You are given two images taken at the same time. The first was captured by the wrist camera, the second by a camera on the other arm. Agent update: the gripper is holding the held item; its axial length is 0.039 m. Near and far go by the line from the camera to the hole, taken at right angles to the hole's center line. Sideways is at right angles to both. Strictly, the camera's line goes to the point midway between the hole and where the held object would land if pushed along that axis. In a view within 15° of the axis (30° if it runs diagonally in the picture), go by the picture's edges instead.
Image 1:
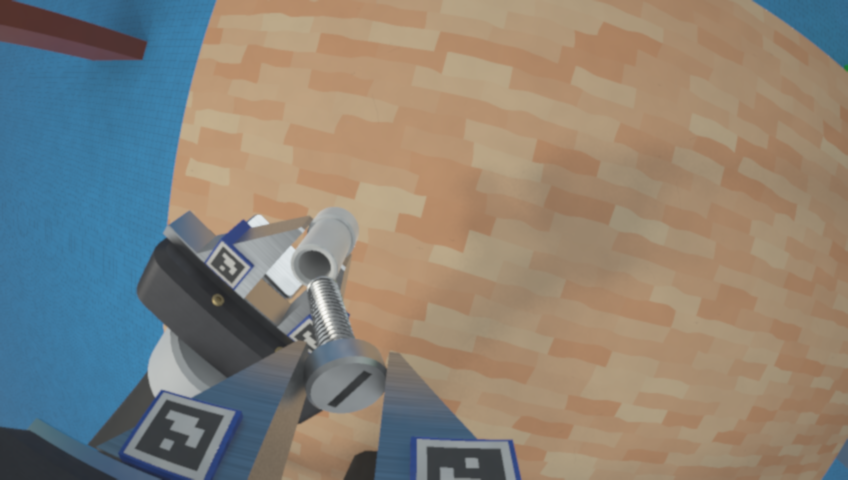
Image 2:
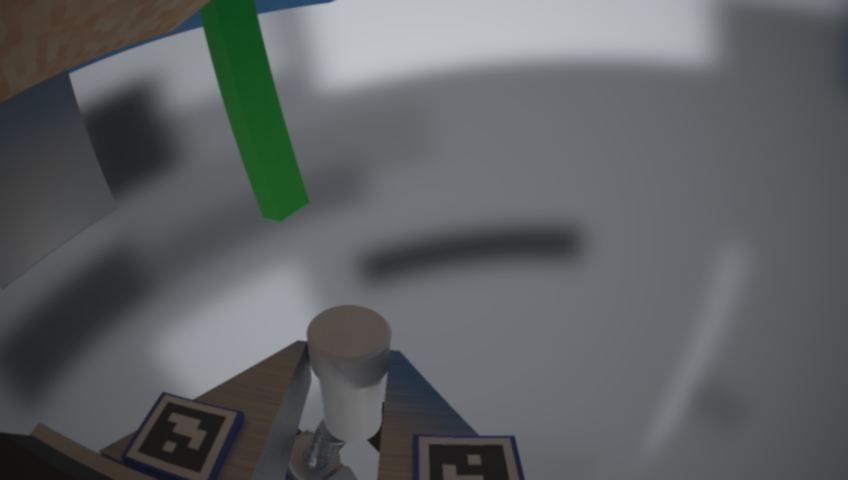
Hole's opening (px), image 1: (313, 267)
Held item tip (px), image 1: (322, 289)
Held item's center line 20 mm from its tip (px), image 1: (333, 333)
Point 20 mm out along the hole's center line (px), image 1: (294, 300)
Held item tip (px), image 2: (335, 429)
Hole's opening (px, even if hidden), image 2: (352, 419)
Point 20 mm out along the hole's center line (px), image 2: (355, 454)
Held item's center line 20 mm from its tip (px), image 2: (322, 448)
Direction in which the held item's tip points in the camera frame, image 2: [0.41, -0.71, -0.57]
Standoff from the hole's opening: 7.5 mm
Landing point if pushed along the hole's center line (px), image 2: (333, 414)
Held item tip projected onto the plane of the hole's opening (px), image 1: (328, 277)

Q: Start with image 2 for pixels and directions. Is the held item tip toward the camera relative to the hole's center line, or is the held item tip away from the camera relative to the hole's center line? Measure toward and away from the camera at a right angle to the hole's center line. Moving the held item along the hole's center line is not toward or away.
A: Away

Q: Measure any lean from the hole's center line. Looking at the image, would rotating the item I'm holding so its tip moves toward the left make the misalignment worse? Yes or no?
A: No

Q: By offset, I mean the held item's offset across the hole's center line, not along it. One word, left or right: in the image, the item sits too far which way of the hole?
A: left

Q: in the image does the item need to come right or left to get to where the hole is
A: right

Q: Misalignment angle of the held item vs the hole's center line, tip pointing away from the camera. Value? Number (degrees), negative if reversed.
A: -14

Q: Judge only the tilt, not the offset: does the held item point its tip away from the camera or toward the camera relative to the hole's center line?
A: Toward

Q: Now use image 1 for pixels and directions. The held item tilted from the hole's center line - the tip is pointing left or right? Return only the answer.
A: Left

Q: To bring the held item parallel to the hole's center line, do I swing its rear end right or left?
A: Left
